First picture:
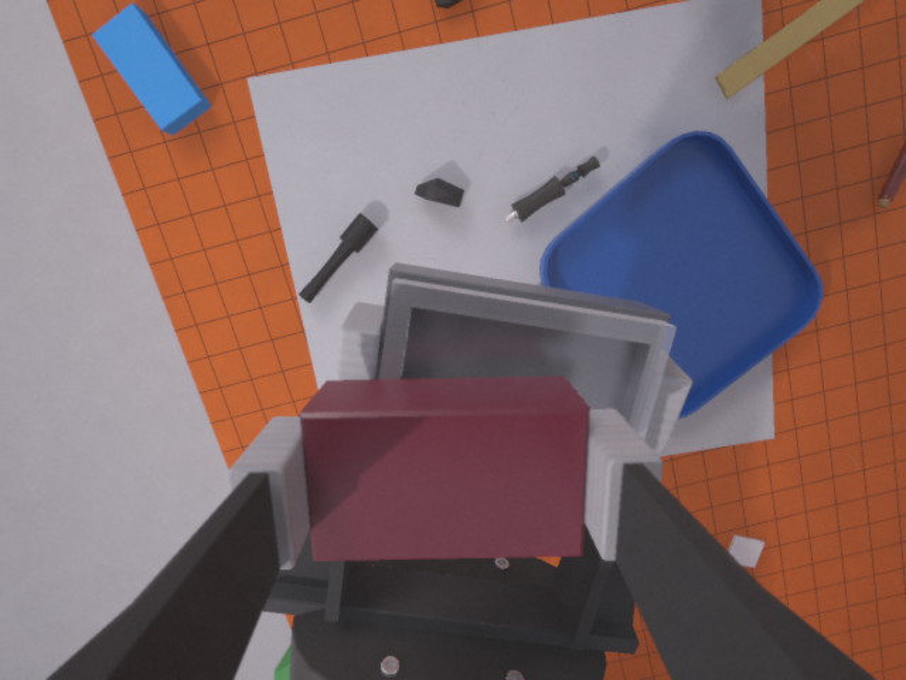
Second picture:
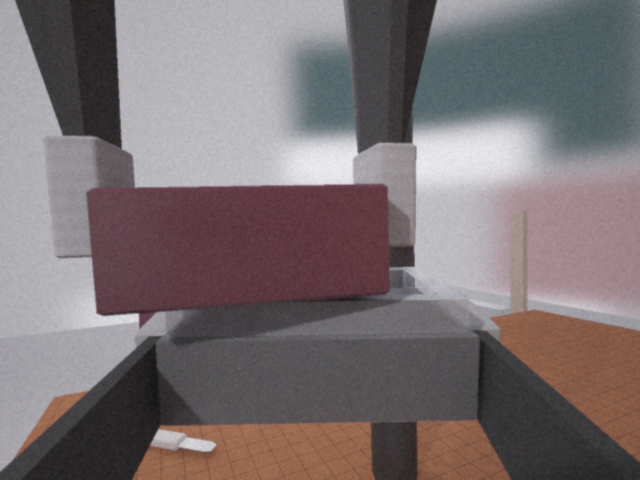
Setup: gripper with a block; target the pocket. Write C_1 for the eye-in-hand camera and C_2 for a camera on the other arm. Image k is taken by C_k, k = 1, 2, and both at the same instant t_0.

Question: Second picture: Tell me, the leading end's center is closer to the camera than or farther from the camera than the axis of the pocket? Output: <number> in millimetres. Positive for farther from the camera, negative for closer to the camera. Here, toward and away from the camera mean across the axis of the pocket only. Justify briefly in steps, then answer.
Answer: The second picture: leading end at (254, 290), pocket at (317, 281)
The first picture: leading end at (446, 441), pocket at (518, 393)
Let g be the gap along the axis, d the offset away from the second picture's camera, and s the offset to the right in the second picture
s ≈ -14.2 mm
In the second picture it looks -1.6 mm out along the axis: 0.98 g + 0.2 d + 0.02 s = -1.6
In the first picture it looks 3.3 mm out along the axis: 0.38 g - 0.81 d + 0.44 s = 3.3
Solving: g = 1.0 mm, d = -11.3 mm
Final answer: -11.3
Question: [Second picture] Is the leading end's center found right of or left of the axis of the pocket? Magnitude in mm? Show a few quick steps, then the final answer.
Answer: Leading end at (254, 290), pocket at (317, 281)
Gap along the axis ≈ 1.0 mm
Pushed straight in, it lands at (254, 294)
Its miss has a component of 62.6 px left
Scale that way ≈ 4.41 px/mm
Offset = 62.6 / 4.41 = 14.2 mm
Final answer: Left, 14.2 mm
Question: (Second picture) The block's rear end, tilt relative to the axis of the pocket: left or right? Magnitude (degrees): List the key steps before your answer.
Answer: Leading end at (254, 290)
20 mm back along its center line: (249, 193)
If it were straight, that would be at (250, 193)
The difference has a component of 1.8 px left
At about 4.97 px/mm, that's 1.8 / 4.97 = 0.4 mm
Its rear end leans asin(0.4 / 20) = 1° that way, so its leading end points right
Final answer: Left, 1 degree
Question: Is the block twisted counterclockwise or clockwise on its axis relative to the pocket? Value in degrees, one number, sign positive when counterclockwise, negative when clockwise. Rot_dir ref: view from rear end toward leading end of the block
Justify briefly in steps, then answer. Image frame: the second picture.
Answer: Across its leading end, its midline runs from (132, 298) to (362, 282)
Matched to the pocket, that would run from (141, 294) to (366, 285)
So it's rolled about 10° counterclockwise
Final answer: 10
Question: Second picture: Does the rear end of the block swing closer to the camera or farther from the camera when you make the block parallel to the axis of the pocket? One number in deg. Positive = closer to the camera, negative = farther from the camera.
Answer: 2
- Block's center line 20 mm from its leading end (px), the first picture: (446, 488)
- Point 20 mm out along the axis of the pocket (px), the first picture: (536, 434)
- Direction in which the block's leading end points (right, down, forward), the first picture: [0.00, -0.23, 0.97]
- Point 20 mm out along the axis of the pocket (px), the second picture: (315, 199)
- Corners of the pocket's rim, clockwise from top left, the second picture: (195, 298), (230, 272), (403, 269), (439, 294)
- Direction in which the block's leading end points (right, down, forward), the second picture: [0.04, 1.00, 0.07]
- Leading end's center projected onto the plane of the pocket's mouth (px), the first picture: (446, 439)
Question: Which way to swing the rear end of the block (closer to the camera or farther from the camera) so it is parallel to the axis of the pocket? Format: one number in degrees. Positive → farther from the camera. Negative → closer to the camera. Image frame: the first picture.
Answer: 2
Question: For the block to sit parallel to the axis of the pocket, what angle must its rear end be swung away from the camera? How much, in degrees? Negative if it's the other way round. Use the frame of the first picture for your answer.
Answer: 2
